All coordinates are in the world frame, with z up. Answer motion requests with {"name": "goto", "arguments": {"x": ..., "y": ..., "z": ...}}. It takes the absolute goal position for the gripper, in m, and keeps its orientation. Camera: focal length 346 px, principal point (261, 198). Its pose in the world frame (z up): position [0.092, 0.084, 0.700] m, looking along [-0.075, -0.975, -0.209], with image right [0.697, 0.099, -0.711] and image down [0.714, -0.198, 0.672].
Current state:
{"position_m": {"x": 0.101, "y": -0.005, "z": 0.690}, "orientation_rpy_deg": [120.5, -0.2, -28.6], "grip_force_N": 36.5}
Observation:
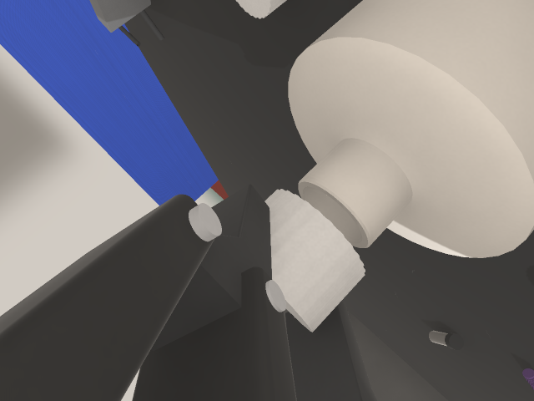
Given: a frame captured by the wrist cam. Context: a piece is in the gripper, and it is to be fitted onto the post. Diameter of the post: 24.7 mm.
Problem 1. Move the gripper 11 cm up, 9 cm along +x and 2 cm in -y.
{"name": "goto", "arguments": {"x": 0.191, "y": -0.025, "z": 0.800}}
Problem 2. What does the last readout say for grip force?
36.5 N
